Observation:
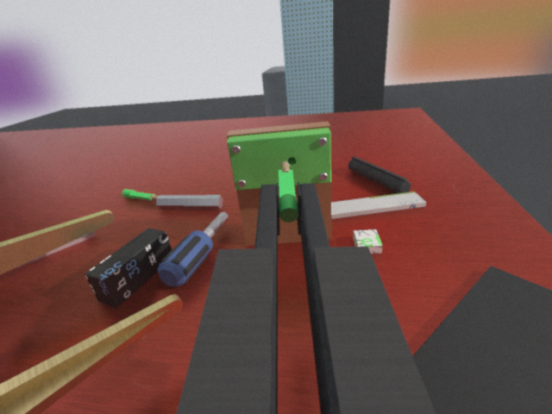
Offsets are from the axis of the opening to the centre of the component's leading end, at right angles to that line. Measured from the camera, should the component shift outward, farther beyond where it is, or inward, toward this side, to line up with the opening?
Outward
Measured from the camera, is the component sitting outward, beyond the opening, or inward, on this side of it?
Inward
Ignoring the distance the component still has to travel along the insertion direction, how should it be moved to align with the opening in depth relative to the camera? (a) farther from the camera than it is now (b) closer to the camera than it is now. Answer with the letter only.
a
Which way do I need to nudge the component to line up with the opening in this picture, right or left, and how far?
Right, 4.6 mm
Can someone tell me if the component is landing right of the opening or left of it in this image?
It's landing left of it.
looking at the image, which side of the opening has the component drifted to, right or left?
left
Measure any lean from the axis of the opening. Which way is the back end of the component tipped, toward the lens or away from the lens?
Away from the lens
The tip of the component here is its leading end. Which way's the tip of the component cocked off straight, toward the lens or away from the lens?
Toward
